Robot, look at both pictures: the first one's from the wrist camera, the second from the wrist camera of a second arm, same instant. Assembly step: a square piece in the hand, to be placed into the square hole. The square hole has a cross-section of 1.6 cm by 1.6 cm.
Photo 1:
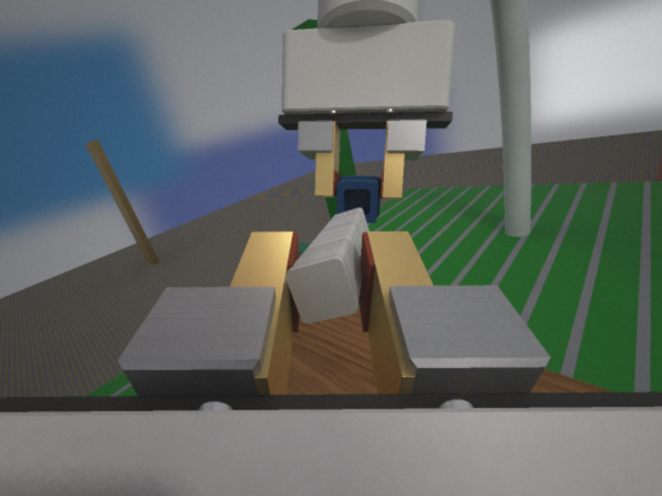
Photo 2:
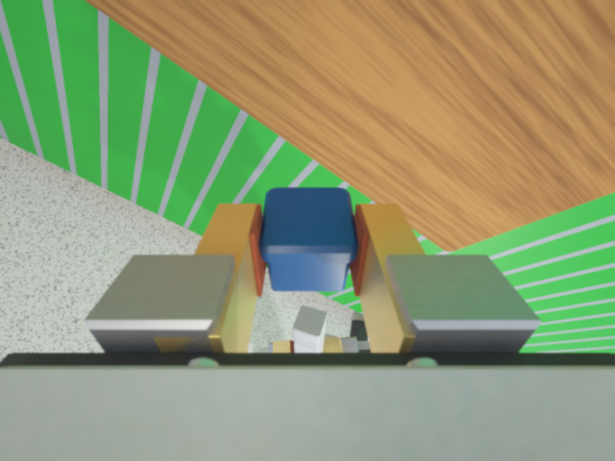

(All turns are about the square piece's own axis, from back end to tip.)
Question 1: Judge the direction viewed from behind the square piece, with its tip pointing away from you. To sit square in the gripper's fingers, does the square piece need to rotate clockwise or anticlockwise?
clockwise

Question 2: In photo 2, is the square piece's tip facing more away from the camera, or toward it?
toward

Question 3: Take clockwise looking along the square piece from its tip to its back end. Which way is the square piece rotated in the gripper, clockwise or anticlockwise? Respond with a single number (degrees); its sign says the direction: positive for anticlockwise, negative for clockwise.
-18
